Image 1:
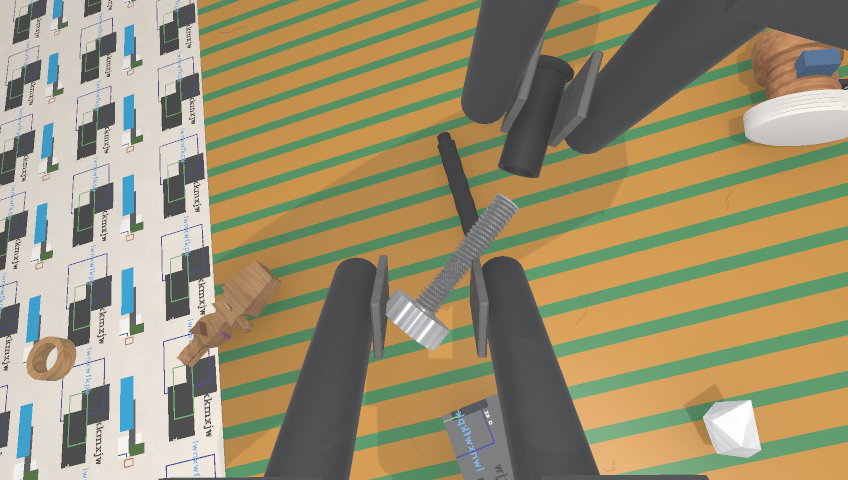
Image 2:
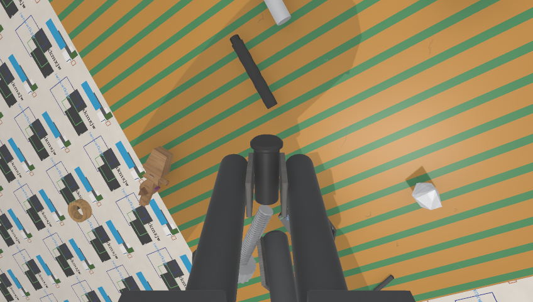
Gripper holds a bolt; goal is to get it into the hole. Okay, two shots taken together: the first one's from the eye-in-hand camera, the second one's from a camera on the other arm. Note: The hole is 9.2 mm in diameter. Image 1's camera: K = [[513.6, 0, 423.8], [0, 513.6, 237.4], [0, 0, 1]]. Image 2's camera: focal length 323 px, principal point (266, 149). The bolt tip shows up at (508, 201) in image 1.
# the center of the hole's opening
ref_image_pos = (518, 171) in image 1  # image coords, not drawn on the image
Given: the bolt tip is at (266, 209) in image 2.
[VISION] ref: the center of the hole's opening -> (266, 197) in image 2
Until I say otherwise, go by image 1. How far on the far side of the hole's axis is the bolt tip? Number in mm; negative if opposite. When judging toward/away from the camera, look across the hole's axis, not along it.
1.6
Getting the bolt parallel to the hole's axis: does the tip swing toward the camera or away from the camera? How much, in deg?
Toward, 3°
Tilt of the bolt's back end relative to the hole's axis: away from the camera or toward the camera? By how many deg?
Toward, 3°
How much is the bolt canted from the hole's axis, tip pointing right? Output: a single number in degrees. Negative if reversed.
21
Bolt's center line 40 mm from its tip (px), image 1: (422, 311)
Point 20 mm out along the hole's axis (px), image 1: (498, 238)
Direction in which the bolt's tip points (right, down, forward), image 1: [0.62, -0.79, 0.03]
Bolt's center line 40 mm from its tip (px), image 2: (240, 261)
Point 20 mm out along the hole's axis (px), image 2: (266, 228)
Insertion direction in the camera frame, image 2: [0.00, -0.88, -0.47]
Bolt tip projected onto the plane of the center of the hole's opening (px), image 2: (266, 195)
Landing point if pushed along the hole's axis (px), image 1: (516, 172)
